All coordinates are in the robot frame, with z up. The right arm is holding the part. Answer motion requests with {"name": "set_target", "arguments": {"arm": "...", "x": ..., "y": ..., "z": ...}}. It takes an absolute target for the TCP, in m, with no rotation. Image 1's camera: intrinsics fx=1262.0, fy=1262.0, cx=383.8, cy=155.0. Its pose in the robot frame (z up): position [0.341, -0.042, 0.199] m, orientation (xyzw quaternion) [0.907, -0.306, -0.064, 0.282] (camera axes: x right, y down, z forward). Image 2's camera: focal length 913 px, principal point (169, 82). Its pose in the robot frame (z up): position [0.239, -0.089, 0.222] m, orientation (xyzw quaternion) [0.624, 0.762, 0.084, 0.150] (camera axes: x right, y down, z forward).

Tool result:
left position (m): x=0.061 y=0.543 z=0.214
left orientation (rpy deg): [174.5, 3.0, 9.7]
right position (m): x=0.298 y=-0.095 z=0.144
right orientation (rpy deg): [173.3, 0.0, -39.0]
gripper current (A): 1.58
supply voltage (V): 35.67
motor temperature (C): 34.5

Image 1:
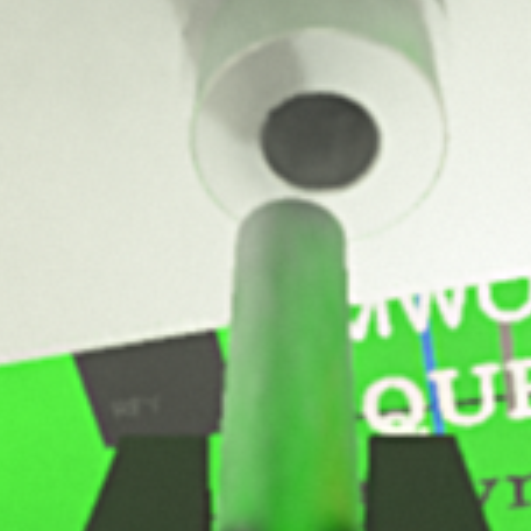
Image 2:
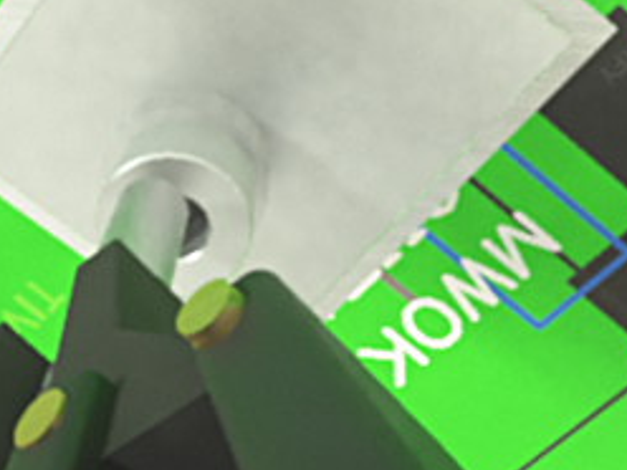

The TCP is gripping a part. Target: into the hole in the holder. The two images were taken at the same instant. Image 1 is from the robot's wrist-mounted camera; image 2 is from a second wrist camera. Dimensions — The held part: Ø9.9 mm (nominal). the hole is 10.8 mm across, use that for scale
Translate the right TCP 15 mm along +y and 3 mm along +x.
{"name": "set_target", "arguments": {"arm": "right", "x": 0.301, "y": -0.080, "z": 0.144}}

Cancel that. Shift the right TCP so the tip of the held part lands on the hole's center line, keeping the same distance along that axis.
{"name": "set_target", "arguments": {"arm": "right", "x": 0.304, "y": -0.092, "z": 0.144}}
